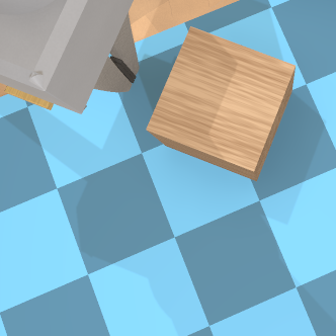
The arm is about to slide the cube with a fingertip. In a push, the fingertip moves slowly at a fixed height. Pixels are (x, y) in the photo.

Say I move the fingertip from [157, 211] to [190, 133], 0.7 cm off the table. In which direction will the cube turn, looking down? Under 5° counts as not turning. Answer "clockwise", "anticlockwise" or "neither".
clockwise
